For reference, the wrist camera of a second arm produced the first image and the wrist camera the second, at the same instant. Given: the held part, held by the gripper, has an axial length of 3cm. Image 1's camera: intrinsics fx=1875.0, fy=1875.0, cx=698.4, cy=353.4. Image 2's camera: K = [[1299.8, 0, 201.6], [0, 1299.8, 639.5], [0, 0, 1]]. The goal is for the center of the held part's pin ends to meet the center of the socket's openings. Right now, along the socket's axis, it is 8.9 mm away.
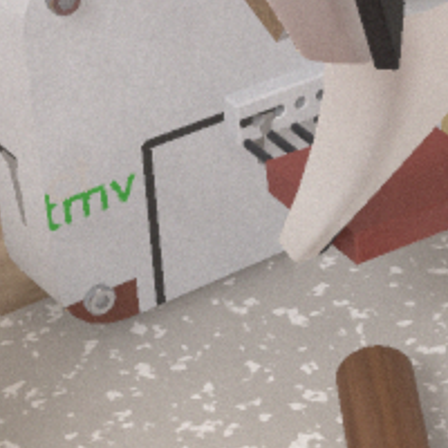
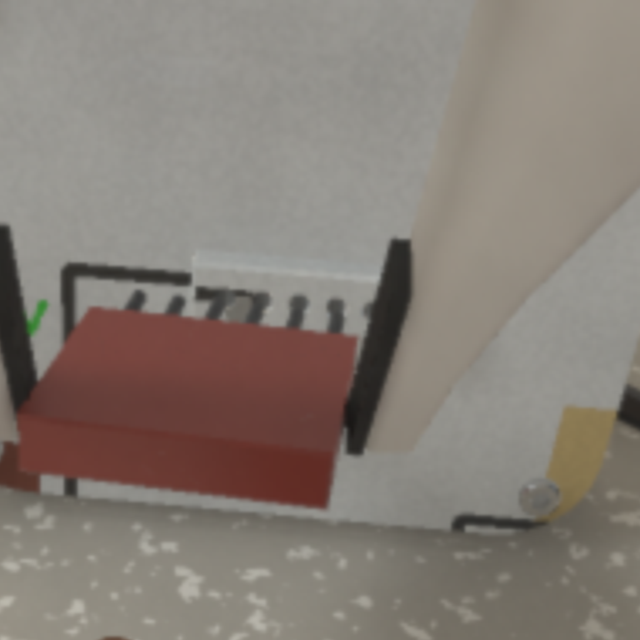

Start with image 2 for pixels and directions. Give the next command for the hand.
Tilt the held part's tail end 6 deg right and 4 deg away from the camera, pivoting on its tip. Move the held part 7 mm right and 3 mm away from the camera. Then guide it straight in.
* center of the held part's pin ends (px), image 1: (306, 123)
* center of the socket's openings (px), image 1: (311, 99)
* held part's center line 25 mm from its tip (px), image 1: (412, 204)
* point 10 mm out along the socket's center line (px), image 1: (357, 130)
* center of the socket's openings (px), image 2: (317, 306)
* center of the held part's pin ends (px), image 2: (237, 308)
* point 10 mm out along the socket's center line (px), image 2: (316, 356)
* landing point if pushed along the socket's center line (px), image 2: (243, 266)
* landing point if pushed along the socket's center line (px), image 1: (266, 94)
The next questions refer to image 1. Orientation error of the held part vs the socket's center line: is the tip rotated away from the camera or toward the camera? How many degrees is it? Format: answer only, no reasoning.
away, 7 deg
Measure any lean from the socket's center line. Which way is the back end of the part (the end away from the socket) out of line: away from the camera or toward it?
Toward it
